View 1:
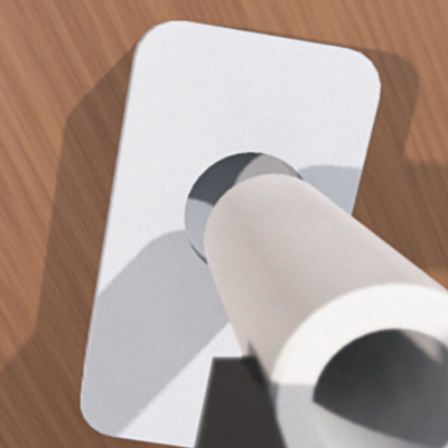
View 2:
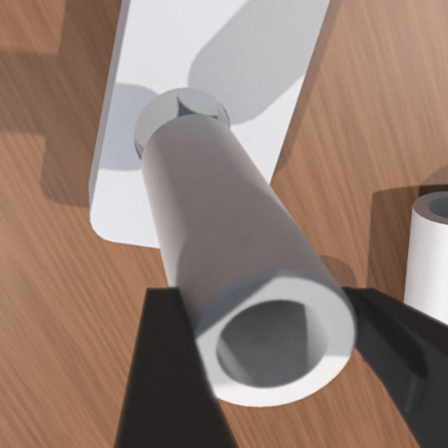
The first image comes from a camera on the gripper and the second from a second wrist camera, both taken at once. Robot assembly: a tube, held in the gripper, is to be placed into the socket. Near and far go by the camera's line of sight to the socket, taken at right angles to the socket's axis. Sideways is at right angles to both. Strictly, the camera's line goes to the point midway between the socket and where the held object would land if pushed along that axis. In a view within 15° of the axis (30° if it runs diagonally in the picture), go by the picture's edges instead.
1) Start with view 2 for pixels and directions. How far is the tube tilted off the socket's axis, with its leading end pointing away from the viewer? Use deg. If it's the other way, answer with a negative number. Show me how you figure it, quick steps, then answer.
If it were straight, the tube would be seen about 23° from end-on
It's seen about 24° from end-on
Its tail end leans 24 - 23 = 1° away from the viewer, so its leading end points toward the viewer
=> -1
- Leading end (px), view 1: [270, 240]
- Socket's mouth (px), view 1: [248, 216]
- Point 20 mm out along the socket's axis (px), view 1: [261, 235]
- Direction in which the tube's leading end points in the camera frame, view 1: [0.00, -0.26, 0.96]
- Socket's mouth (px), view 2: [182, 135]
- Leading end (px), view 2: [190, 162]
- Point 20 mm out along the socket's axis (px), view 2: [192, 156]
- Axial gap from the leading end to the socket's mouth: 24.8 mm
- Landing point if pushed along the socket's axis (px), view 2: [178, 135]
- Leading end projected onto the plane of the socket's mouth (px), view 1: [253, 216]
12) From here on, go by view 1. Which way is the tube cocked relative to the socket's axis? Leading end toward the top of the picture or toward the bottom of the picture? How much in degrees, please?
0 degrees
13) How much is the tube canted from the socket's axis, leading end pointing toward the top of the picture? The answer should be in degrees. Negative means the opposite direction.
0
